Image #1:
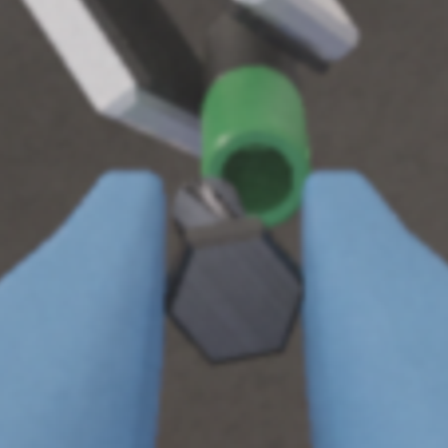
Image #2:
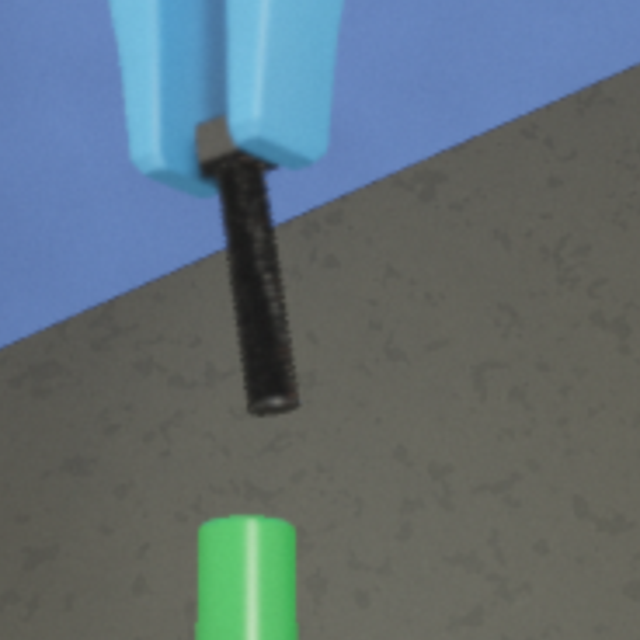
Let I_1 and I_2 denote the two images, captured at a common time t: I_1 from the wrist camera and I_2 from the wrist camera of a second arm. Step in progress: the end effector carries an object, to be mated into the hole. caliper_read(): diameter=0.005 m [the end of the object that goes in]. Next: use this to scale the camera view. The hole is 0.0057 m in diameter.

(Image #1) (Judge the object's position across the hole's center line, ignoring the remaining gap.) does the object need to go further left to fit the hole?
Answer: no
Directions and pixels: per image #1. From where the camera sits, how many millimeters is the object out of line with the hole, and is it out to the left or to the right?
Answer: 4 mm, to the left
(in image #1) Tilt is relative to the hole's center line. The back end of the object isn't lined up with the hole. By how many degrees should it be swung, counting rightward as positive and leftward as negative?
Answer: -4°
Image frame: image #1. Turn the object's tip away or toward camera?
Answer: toward
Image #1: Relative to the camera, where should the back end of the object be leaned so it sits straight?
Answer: Away from the camera
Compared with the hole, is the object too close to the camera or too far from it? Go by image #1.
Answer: Too close
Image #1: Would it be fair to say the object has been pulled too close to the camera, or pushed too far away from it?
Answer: pulled
